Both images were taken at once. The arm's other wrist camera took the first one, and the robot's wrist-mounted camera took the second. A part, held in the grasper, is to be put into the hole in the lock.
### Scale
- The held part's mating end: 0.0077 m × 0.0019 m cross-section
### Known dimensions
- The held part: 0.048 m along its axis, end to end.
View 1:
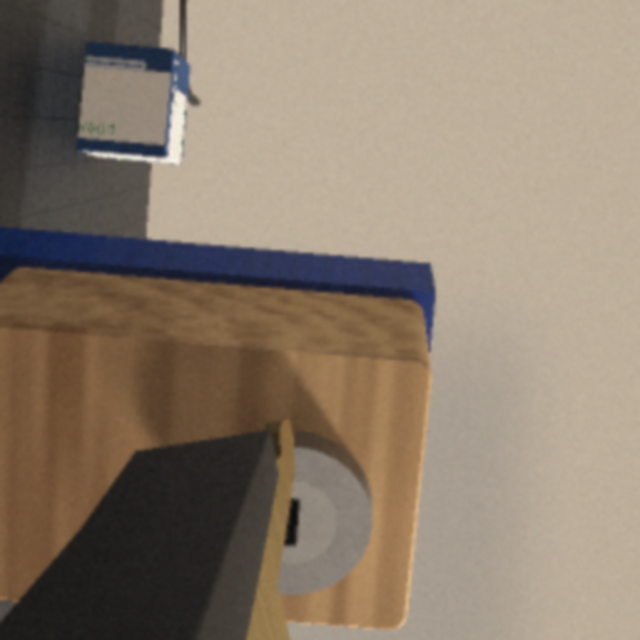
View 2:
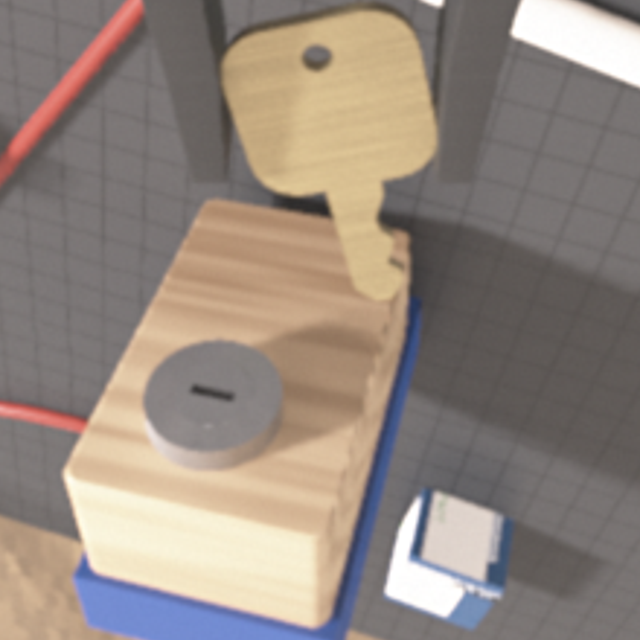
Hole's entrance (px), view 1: [291, 522]
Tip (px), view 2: [384, 295]
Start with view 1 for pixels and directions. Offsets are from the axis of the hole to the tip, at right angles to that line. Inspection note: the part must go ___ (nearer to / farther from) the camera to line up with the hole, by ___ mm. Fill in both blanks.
Farther from, 29.4 mm
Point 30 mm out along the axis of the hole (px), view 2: [198, 272]
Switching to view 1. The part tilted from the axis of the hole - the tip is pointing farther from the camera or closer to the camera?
Closer
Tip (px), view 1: [283, 428]
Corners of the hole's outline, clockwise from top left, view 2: [193, 383], [236, 392], [232, 402], [189, 393]
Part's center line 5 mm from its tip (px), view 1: [278, 456]
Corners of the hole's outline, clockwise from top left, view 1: [286, 497], [300, 498], [296, 546], [282, 545]
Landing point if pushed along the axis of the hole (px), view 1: [301, 336]
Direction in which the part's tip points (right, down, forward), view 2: [0.23, 0.79, 0.57]
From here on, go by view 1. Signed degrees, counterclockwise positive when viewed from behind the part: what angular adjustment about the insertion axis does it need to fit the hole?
-14
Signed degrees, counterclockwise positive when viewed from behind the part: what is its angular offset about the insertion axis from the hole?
+14
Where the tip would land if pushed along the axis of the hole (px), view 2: [378, 424]
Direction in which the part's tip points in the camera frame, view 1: [0.04, -0.44, 0.90]
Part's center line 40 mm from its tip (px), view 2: [322, 68]
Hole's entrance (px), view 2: [212, 392]
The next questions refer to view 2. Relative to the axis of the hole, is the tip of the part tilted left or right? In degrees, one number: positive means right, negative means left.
13
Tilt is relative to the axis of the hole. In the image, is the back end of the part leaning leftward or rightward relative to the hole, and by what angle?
Leftward, 13°
